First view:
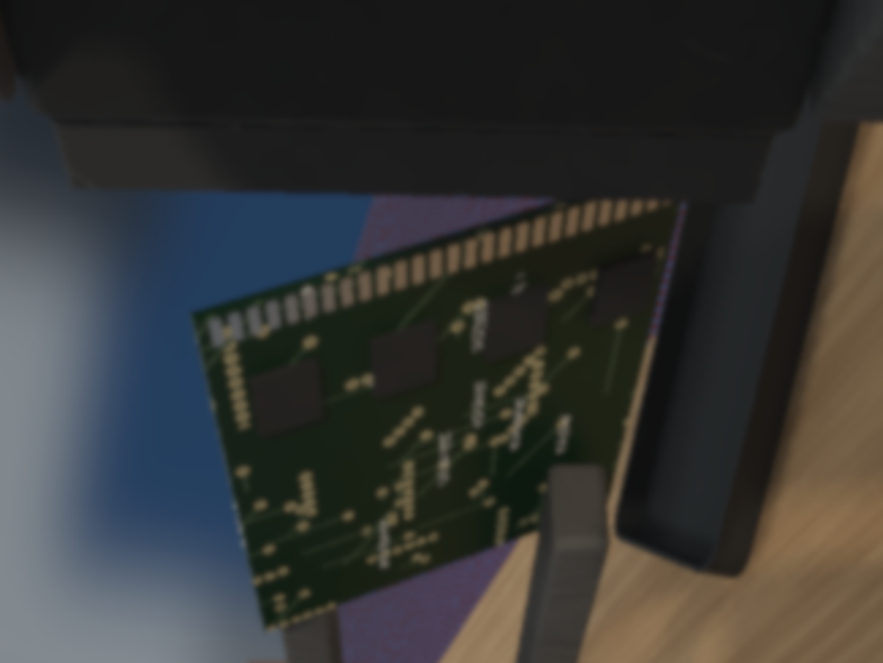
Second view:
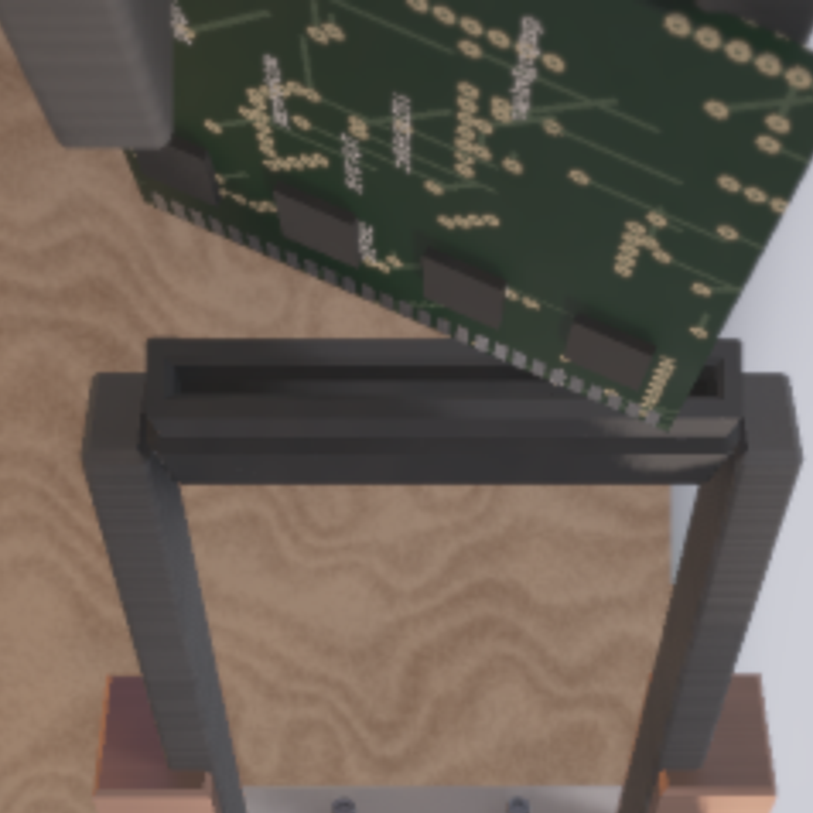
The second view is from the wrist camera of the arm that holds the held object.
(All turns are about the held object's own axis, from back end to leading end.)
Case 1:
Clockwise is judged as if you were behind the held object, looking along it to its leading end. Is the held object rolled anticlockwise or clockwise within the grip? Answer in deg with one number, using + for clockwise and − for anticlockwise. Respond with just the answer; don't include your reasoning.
24
